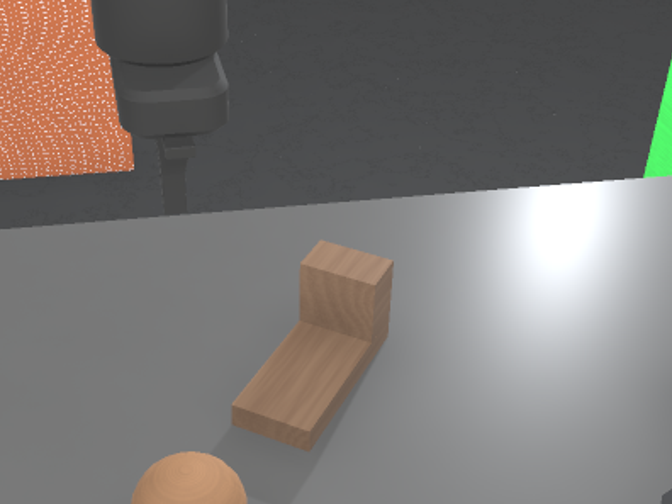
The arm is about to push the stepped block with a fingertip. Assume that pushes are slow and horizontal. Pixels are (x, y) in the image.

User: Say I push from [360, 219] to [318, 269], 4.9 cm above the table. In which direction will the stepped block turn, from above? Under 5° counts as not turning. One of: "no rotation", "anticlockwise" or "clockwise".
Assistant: anticlockwise
